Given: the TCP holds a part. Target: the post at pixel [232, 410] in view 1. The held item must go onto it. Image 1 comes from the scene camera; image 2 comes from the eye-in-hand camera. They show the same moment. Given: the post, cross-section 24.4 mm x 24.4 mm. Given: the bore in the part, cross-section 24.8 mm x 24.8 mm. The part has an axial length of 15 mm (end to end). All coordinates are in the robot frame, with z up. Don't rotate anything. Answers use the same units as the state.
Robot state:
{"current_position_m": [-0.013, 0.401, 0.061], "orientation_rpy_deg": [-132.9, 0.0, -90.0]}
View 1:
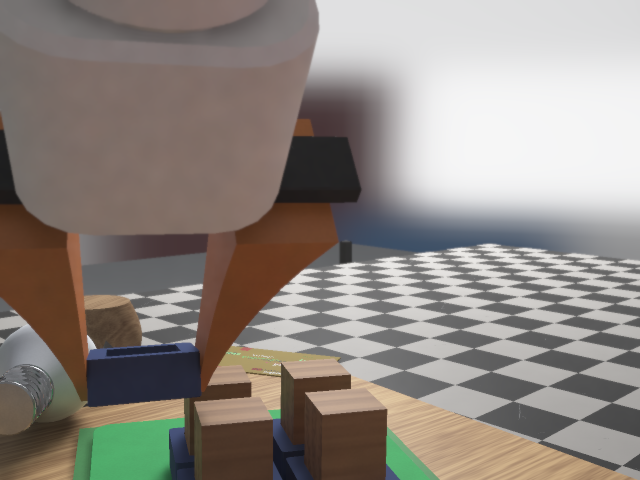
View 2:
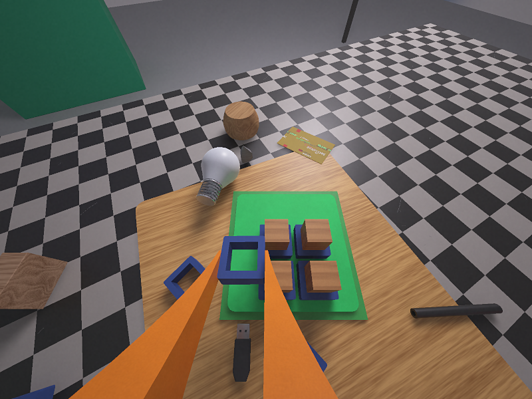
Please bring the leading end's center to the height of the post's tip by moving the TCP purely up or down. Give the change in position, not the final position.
[0.000, 0.000, -0.006]
